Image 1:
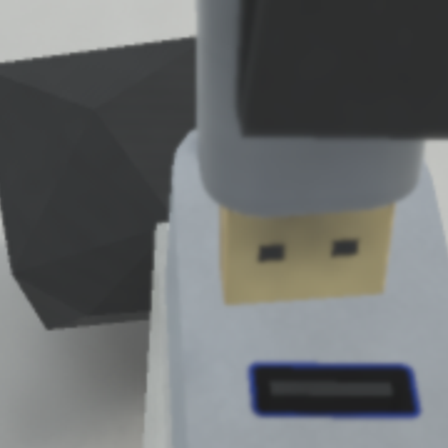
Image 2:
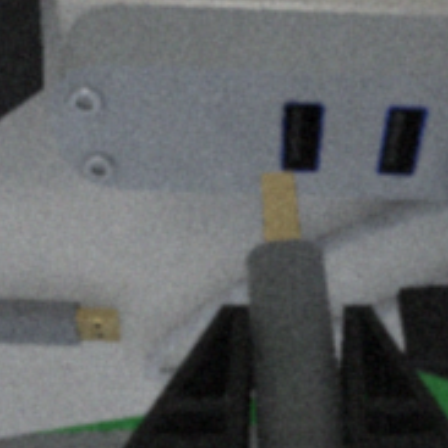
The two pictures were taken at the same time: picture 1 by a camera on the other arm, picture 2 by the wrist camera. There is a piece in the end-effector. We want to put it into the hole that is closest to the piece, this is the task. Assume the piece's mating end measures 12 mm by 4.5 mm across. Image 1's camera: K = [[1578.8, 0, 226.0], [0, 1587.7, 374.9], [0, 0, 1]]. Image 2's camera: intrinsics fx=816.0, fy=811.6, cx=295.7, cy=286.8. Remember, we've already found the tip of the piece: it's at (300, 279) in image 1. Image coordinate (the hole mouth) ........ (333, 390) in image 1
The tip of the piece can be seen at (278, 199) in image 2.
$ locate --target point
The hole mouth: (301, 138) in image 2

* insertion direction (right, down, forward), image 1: [-0.08, 0.68, 0.73]
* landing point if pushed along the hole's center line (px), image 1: (288, 360)
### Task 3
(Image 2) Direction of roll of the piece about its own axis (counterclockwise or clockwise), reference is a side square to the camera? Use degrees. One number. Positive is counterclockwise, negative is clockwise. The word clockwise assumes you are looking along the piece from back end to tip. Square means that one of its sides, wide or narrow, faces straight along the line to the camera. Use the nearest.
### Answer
-2
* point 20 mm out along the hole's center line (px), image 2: (302, 246)
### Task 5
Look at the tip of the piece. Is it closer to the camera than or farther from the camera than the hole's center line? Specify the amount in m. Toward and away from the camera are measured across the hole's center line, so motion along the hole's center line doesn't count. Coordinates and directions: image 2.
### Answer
farther, 0.0032 m
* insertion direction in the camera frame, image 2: [0.00, -0.79, 0.61]
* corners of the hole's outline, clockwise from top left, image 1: (252, 366), (408, 367), (416, 415), (256, 413)
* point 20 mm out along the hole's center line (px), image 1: (371, 194)
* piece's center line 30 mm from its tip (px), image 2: (296, 397)
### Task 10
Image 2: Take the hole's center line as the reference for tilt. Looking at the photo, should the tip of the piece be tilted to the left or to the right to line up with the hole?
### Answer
To the right.
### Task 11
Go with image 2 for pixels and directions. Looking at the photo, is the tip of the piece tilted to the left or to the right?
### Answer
To the left.
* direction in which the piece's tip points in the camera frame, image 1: [-0.01, 0.61, 0.79]
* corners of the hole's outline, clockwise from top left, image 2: (285, 103), (322, 105), (316, 170), (282, 169)
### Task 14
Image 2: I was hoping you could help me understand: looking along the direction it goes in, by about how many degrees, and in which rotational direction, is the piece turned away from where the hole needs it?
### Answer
3° counterclockwise
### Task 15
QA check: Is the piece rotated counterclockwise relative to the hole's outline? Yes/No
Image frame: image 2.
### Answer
Yes
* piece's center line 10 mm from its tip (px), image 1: (307, 185)
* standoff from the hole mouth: 0.0089 m
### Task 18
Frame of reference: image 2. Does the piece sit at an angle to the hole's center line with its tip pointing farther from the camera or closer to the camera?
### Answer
closer
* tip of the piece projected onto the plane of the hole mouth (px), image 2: (278, 155)
